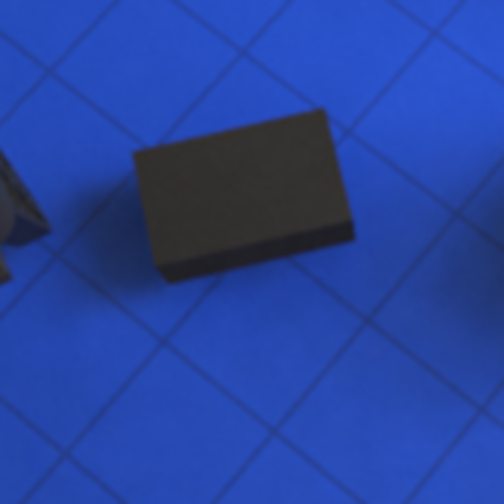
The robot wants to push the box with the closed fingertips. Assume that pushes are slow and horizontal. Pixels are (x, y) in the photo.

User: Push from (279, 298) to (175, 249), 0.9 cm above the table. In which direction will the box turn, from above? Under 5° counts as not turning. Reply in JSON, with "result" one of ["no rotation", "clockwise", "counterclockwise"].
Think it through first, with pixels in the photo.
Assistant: In the photo, it goes mostly left.
The center of mass is at (245, 197).
The push's line passes below the center of mass.
Pushing left, below the center of mass, turns it clockwise.
Answer: {"result": "clockwise"}
